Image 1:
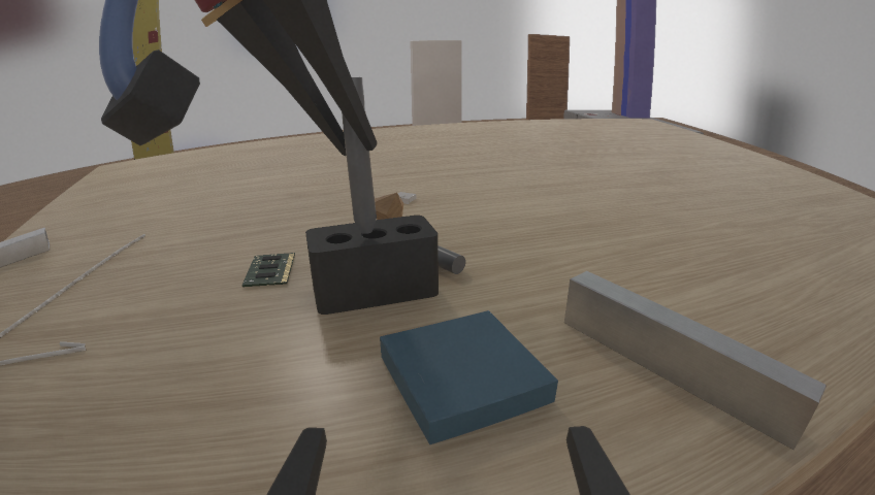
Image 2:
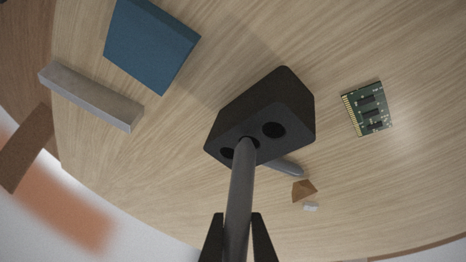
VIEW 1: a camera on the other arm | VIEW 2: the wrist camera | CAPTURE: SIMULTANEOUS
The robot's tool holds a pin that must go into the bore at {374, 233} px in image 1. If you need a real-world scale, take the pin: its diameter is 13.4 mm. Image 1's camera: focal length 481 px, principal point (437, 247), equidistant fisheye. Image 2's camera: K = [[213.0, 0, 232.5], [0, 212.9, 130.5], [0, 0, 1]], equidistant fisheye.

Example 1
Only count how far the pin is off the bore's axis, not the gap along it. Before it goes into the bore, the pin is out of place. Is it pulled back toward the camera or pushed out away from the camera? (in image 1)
Pulled back
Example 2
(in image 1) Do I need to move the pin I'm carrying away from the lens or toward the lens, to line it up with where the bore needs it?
I need to move it away from the lens.
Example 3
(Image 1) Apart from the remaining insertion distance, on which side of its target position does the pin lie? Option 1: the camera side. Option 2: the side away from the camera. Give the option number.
1
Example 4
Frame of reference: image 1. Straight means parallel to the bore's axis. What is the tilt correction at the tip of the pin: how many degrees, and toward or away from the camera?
8.5° away from the camera
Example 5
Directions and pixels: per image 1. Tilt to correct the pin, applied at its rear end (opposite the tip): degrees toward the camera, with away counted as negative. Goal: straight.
8.5°
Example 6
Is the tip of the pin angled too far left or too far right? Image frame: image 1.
Too far right
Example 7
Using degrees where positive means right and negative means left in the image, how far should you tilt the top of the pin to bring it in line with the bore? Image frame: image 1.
2.7°
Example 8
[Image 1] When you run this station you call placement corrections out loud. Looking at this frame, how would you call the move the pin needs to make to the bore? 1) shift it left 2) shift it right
2
